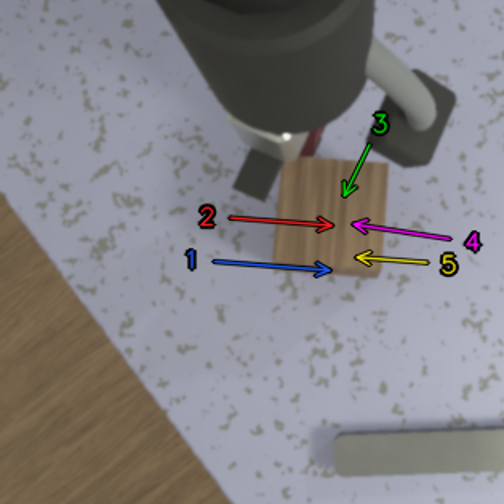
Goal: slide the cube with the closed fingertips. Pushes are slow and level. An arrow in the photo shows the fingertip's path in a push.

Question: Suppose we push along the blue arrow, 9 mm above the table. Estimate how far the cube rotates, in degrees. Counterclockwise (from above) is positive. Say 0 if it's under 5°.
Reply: 42
